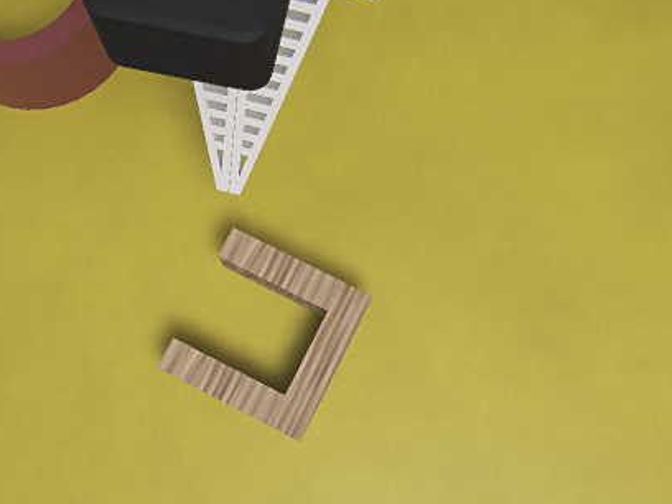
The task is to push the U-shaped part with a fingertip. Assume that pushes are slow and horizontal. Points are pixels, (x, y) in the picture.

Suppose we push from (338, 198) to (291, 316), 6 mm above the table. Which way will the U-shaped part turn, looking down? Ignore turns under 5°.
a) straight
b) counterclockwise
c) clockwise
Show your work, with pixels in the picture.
In the picture, it goes mostly down.
The center of mass is at (279, 341).
The push's line passes through the center of mass.
Pushing down, through the center of mass, slides it with almost no turn.
Answer: a
